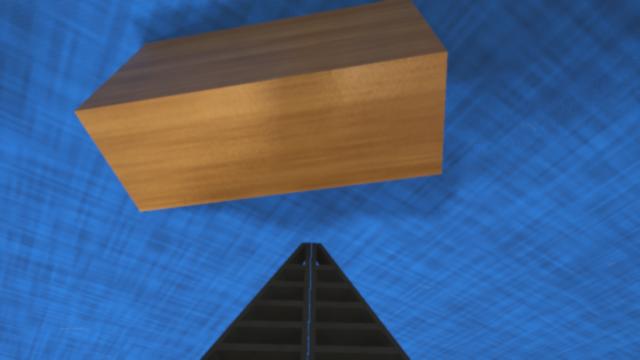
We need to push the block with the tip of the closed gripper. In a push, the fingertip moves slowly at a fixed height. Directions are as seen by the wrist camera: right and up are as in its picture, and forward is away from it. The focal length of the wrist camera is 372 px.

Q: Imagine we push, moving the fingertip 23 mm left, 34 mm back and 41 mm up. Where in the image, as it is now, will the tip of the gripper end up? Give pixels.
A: (229, 130)

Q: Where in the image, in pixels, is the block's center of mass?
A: (277, 101)

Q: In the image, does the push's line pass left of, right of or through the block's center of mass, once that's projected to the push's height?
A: Left of it

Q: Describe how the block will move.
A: It slides, and turns clockwise by about 20° (seen from above).

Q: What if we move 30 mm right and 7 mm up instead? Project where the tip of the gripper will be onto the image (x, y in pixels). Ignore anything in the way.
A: (390, 232)

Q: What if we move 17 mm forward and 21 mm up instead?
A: (312, 193)

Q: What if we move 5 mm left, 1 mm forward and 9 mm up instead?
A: (299, 226)

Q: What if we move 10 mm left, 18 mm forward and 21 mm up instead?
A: (290, 193)

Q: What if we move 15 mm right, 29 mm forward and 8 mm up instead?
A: (346, 222)
